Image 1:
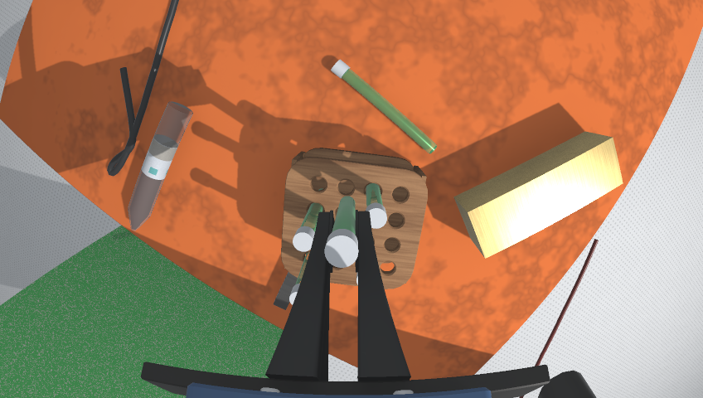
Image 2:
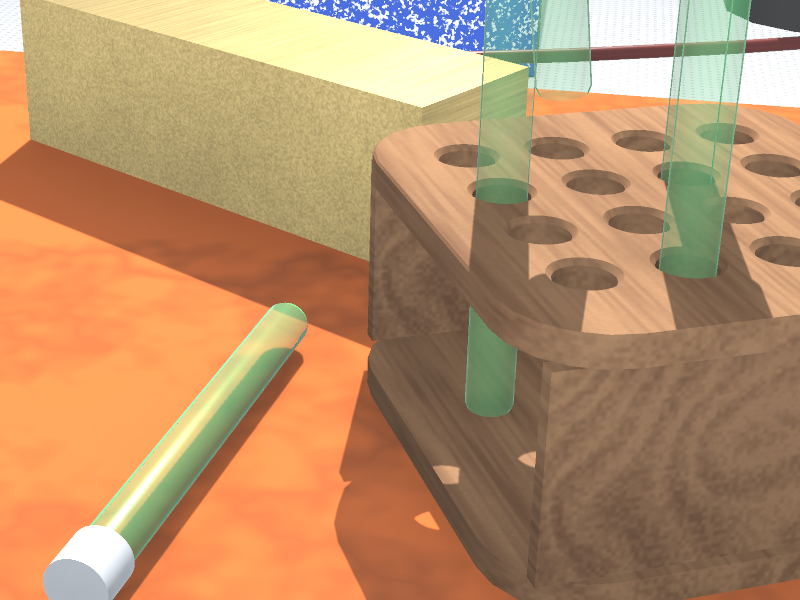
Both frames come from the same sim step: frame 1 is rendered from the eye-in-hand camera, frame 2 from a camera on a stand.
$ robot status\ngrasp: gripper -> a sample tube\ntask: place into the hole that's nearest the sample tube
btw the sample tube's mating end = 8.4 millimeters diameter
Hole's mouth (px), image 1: (345, 187)
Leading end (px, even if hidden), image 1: (347, 203)
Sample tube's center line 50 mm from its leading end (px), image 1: (345, 223)
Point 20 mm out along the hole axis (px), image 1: (343, 196)
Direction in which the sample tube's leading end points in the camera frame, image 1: [0.01, -0.15, 0.99]
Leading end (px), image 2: (563, 91)
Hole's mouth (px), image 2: (541, 229)
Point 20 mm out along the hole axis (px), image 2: (550, 104)
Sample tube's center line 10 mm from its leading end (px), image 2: (560, 27)
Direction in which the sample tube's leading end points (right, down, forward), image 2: [0.09, 0.88, 0.46]
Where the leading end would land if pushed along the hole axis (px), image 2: (553, 222)
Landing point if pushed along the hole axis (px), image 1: (348, 193)

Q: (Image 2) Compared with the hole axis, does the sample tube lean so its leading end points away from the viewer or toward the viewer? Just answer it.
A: Away

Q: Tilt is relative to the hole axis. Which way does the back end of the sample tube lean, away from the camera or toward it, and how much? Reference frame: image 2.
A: Toward the camera, 3 degrees.

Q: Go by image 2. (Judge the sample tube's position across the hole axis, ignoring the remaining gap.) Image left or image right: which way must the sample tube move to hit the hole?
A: Image left

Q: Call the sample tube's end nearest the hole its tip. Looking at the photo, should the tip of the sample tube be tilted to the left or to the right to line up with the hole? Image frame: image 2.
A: To the left.

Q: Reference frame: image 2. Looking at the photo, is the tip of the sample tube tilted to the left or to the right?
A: To the right.

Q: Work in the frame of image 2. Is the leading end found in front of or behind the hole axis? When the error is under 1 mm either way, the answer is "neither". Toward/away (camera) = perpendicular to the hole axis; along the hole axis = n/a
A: Behind

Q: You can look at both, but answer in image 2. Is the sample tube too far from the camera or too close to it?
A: Too far from the camera, by 3.4 mm.
